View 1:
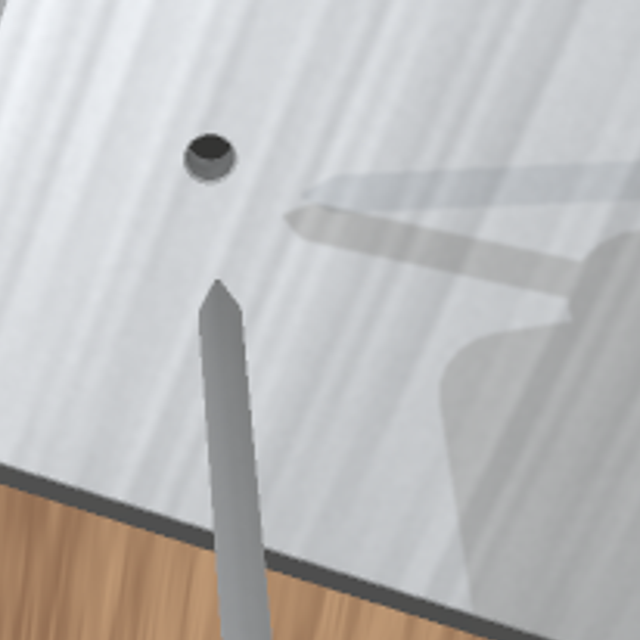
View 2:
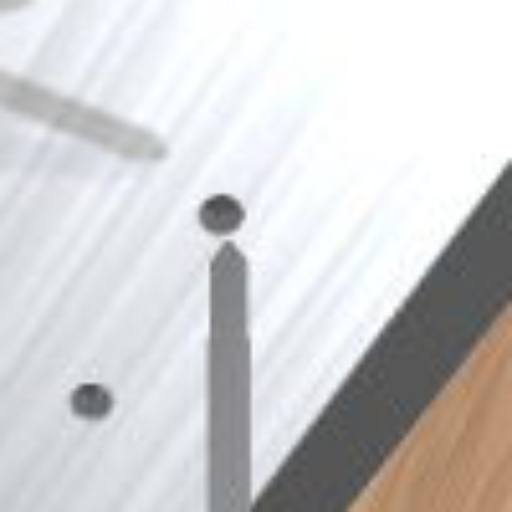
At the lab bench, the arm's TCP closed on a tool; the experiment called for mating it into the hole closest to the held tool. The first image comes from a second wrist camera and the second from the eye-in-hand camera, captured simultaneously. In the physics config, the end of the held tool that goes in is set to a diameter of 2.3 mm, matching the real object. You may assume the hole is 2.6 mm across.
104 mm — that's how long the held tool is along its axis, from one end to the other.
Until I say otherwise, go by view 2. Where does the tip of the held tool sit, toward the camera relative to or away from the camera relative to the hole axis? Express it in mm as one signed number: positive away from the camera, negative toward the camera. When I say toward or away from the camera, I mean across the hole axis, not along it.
-2.8
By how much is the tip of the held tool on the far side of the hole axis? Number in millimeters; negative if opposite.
-2.8
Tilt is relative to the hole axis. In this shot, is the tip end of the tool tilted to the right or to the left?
It's tilted to the right.
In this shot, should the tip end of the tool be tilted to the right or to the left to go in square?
It should be tilted to the left.
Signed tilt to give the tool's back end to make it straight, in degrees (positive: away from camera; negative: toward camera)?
+3°
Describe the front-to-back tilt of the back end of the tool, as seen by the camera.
Leaning toward the camera
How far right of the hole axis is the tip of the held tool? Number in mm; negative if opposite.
0.4
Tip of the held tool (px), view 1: (217, 281)
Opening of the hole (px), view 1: (210, 159)
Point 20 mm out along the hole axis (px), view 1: (209, 333)
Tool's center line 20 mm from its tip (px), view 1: (234, 491)
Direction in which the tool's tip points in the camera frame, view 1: [-0.04, -0.66, 0.75]
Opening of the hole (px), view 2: (221, 215)
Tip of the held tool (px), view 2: (229, 242)
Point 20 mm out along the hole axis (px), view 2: (231, 377)
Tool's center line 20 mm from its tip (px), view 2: (229, 398)
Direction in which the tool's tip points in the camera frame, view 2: [0.04, -0.55, 0.84]
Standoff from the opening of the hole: 8.9 mm
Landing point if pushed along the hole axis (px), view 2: (224, 174)
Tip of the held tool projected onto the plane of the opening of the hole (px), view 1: (217, 207)
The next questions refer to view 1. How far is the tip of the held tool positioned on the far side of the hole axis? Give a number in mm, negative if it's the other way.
2.8
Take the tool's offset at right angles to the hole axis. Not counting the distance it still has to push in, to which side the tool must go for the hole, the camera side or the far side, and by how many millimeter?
To the camera side, 2.8 mm.
